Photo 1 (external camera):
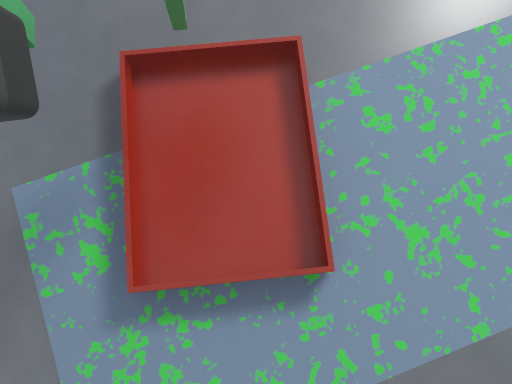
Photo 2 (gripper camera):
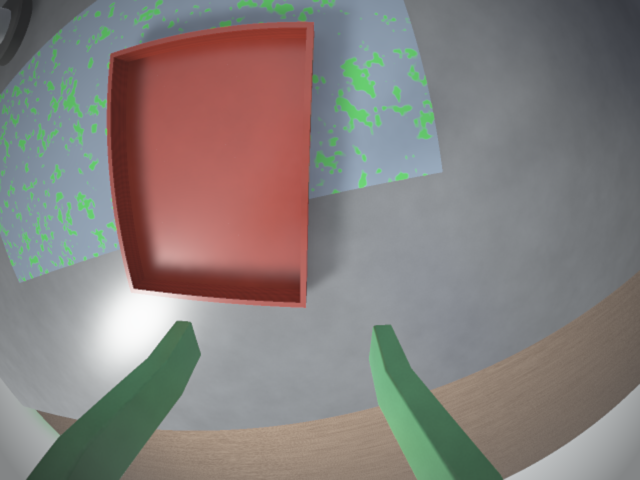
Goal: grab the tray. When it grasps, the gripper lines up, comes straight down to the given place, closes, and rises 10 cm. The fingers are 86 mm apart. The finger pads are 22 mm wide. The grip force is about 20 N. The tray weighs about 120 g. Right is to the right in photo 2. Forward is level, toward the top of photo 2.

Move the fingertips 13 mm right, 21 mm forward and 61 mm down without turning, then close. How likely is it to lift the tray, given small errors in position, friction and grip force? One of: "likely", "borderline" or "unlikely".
unlikely
